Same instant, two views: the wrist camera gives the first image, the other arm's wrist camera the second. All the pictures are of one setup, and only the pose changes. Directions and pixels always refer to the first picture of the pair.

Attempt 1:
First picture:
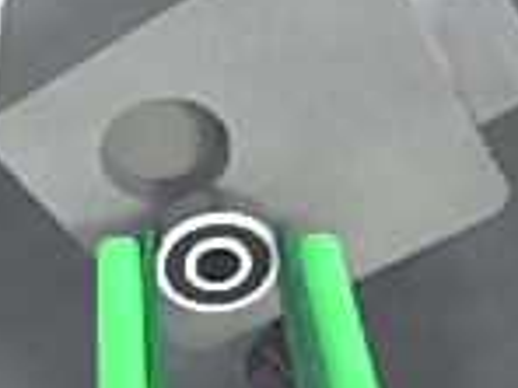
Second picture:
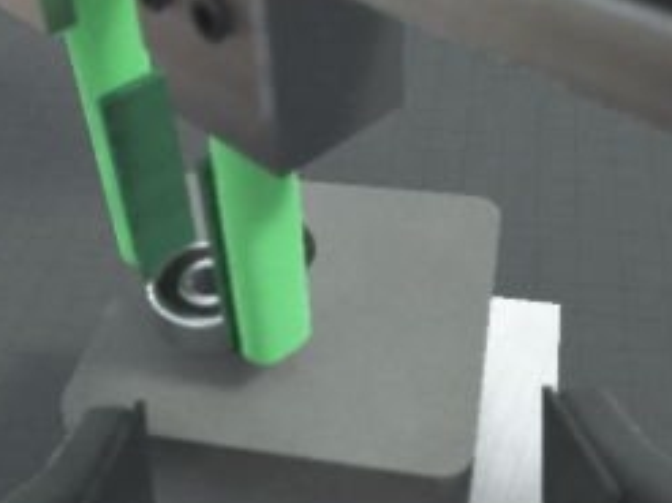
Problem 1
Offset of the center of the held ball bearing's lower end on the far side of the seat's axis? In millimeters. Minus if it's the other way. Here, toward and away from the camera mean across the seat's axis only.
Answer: +14.3

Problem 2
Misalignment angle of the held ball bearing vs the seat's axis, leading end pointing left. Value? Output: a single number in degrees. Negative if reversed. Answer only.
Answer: 0

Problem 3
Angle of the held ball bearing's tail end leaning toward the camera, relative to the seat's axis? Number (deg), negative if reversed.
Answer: +3

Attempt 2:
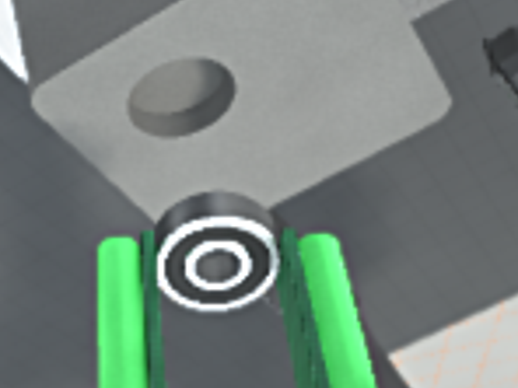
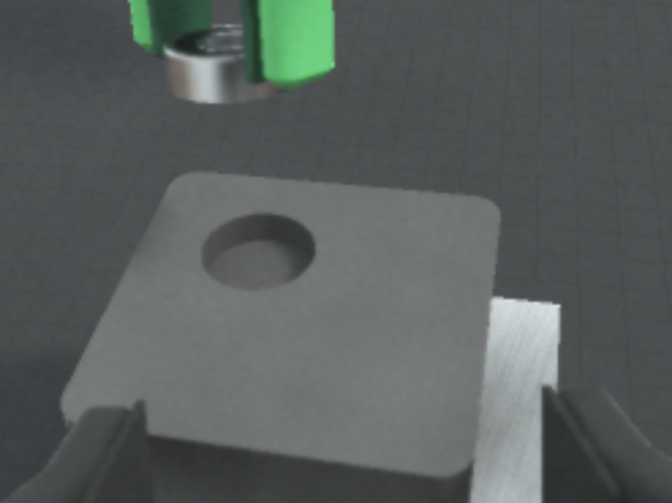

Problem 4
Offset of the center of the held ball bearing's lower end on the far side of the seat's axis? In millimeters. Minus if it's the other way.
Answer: -1.3

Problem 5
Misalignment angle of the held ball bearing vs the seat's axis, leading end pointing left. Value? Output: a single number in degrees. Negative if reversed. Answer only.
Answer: -6

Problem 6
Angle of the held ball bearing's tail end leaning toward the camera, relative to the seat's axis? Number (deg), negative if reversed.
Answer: +13

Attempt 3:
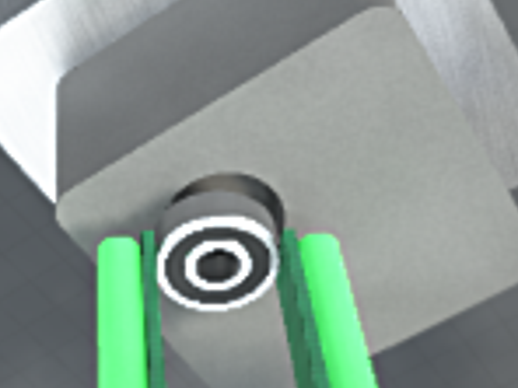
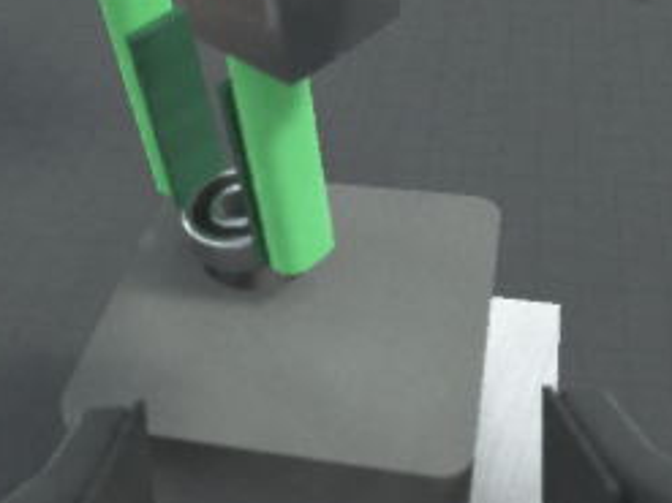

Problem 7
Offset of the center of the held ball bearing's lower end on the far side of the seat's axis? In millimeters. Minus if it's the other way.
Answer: 0.0

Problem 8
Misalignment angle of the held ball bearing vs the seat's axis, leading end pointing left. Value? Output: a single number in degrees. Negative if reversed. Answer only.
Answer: -2

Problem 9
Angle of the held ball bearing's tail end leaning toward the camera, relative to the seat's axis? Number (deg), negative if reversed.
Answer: -4
